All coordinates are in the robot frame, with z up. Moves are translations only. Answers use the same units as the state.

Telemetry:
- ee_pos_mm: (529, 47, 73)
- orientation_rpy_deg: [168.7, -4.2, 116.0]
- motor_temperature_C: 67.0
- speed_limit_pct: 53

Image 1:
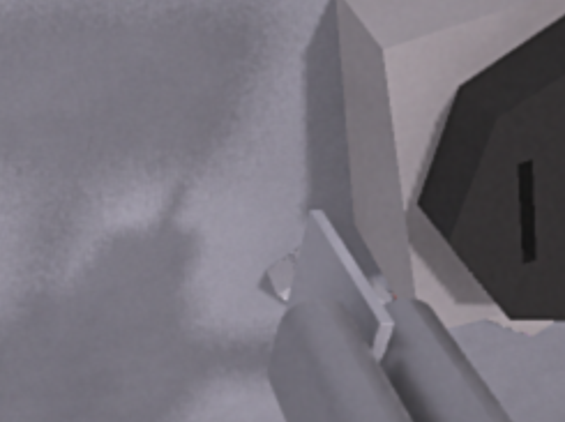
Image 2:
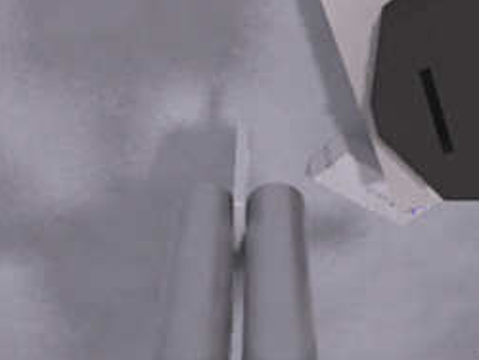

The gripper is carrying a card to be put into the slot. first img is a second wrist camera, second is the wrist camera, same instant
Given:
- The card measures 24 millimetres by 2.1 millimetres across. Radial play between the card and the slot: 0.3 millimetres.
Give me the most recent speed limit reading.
53%
